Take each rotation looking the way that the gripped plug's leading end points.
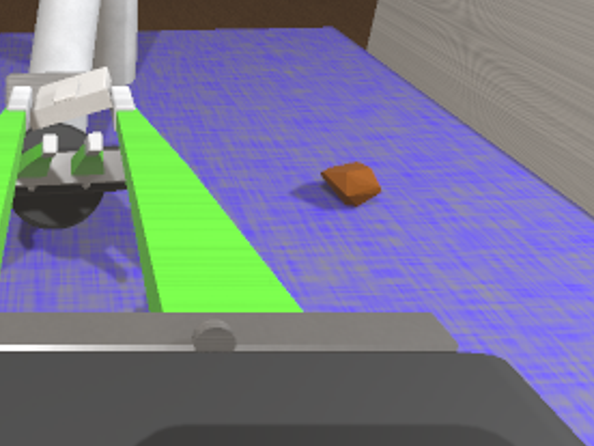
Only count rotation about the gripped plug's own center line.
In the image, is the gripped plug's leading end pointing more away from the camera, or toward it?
away
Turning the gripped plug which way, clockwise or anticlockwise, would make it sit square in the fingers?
clockwise
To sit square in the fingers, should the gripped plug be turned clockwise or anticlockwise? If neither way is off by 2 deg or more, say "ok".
clockwise
